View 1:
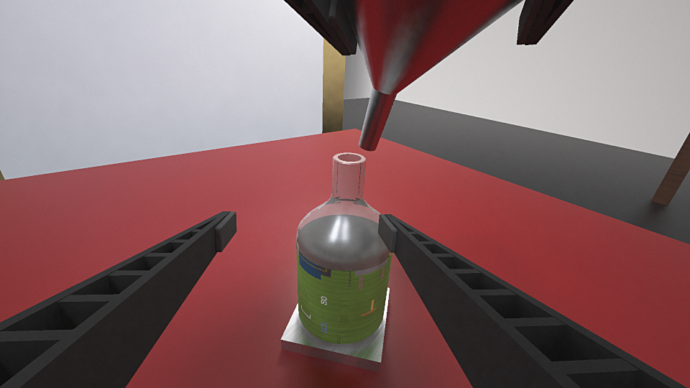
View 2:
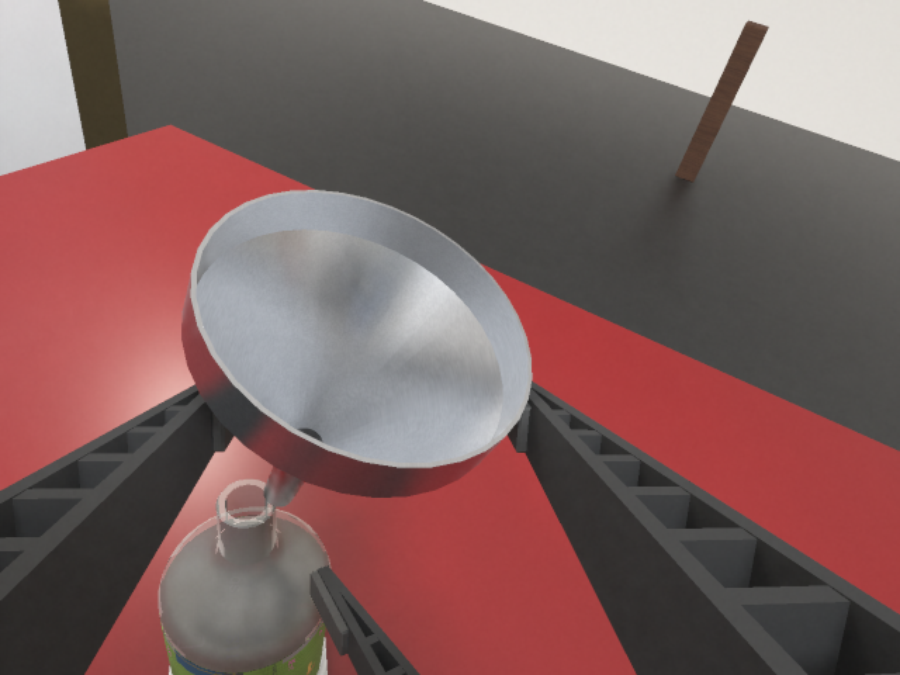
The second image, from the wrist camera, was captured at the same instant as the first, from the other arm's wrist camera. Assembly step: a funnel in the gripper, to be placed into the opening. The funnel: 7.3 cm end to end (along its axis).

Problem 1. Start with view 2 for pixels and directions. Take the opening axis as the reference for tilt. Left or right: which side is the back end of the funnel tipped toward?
Right
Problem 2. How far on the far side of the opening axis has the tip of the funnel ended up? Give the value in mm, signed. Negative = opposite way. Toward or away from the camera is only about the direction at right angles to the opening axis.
-3
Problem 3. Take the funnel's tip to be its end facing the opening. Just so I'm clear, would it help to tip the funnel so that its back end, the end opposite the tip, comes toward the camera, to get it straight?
No
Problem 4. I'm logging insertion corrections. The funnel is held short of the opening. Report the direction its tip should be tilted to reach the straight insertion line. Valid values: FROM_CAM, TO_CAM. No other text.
TO_CAM
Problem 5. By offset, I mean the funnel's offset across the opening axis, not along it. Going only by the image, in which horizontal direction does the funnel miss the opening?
Rightward
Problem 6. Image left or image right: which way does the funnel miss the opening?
Image right
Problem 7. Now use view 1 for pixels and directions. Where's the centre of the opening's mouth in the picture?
[349, 157]
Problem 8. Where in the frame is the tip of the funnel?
[367, 146]
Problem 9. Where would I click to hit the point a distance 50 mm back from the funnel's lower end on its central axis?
[407, 16]
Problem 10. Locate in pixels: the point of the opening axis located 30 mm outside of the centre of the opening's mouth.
[353, 88]
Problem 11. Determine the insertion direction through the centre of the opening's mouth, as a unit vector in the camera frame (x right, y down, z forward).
[-0.05, 0.89, 0.44]
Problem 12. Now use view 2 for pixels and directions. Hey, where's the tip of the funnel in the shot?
[278, 492]
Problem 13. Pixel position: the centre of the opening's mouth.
[246, 501]
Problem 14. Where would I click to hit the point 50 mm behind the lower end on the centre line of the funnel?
[339, 381]
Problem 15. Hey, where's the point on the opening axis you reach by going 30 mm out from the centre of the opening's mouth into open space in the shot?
[244, 426]
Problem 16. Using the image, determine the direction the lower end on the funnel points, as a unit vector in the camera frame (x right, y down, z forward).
[-0.43, 0.62, 0.66]
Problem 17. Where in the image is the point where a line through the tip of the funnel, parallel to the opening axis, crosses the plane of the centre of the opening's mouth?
[278, 508]
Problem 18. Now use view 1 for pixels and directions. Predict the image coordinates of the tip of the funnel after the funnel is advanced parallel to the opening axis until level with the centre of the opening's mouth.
[366, 161]
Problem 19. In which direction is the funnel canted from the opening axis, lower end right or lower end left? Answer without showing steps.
Left
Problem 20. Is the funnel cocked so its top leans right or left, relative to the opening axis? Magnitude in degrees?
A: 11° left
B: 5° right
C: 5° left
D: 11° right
D
